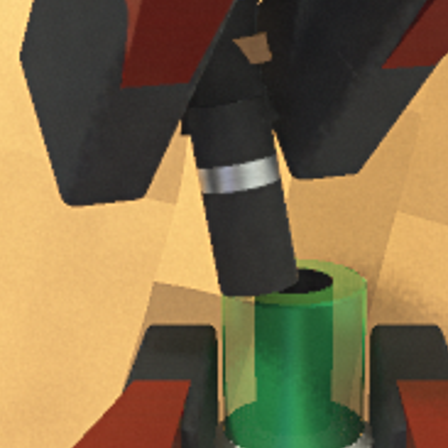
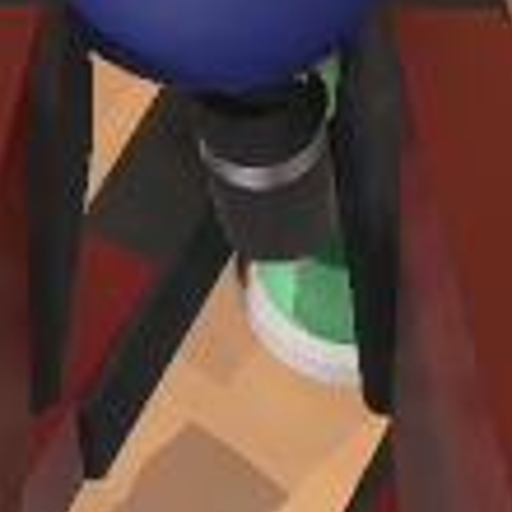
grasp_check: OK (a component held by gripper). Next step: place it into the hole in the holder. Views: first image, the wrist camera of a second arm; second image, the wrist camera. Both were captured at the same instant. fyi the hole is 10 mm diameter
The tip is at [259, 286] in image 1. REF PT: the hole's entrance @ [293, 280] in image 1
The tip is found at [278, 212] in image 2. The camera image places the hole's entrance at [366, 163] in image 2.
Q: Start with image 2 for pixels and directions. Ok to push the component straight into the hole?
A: Not yet. Swing the component's rear end 7° right and 9° towards the camera, pivoting on its tip. Shift the component 6.7 mm right and 5.5 mm away from the camera. Then push it straight in.
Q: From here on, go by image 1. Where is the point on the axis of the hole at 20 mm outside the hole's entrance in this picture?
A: [293, 123]
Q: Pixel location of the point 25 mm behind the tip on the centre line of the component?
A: [221, 76]
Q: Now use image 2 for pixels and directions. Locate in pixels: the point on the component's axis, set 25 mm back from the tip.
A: [244, 40]
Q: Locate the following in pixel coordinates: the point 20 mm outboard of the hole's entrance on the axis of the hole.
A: [379, 66]
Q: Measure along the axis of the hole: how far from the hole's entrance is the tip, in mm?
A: 1.9 mm
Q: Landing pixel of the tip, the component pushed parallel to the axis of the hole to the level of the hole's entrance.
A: [277, 220]
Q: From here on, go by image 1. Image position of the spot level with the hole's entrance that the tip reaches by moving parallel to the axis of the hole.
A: [259, 301]
